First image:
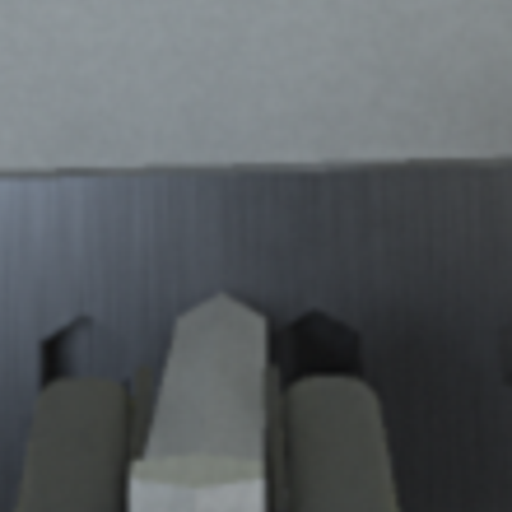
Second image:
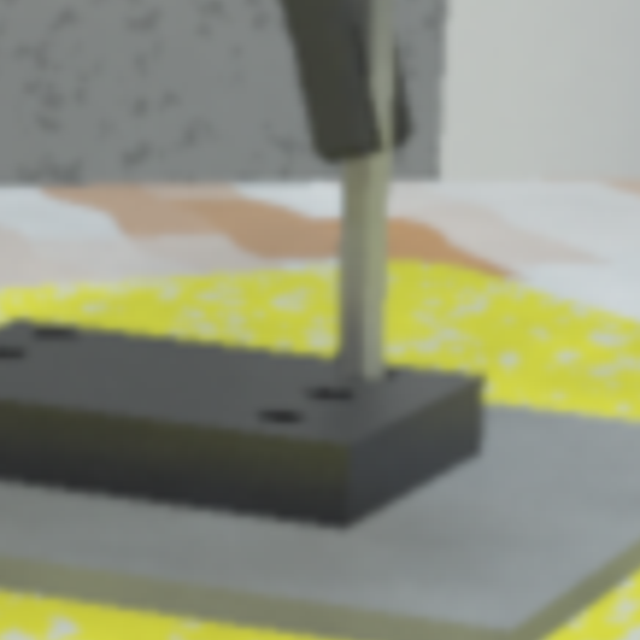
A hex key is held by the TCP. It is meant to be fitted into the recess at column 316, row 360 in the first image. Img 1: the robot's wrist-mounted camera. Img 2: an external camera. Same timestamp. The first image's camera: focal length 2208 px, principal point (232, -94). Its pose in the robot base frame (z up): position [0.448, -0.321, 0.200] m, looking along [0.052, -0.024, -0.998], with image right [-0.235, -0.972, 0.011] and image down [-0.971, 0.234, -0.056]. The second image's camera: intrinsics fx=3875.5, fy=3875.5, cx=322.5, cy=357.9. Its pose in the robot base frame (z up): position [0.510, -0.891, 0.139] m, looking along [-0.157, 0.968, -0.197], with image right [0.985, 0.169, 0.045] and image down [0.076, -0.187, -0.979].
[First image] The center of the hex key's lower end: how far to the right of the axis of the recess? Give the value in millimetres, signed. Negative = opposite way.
-7.7
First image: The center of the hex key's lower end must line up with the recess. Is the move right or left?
right
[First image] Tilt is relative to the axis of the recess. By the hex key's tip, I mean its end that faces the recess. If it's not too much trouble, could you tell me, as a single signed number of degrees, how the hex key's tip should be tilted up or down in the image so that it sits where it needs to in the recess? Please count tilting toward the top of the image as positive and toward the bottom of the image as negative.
-2°
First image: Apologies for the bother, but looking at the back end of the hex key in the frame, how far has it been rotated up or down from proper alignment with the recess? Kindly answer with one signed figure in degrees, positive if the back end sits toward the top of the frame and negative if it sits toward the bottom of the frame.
-2°
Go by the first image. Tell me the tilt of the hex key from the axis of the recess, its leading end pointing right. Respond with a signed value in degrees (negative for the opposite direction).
2
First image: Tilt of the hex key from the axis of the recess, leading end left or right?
right
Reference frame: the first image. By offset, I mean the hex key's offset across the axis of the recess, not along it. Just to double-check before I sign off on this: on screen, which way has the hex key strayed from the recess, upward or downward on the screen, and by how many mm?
Upward, 1.7 mm
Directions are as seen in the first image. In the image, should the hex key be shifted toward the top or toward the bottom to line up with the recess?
Toward the bottom
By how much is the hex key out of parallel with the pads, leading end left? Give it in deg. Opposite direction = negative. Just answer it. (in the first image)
-2
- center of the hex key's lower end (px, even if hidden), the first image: (221, 342)
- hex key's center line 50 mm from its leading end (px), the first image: (204, 490)
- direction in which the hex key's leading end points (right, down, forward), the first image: [0.01, 0.02, 1.00]
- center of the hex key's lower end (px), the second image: (359, 378)
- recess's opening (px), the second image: (328, 394)
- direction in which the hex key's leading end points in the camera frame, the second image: [-0.03, 0.99, 0.16]
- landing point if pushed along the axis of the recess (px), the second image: (359, 387)
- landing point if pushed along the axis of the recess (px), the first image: (221, 339)
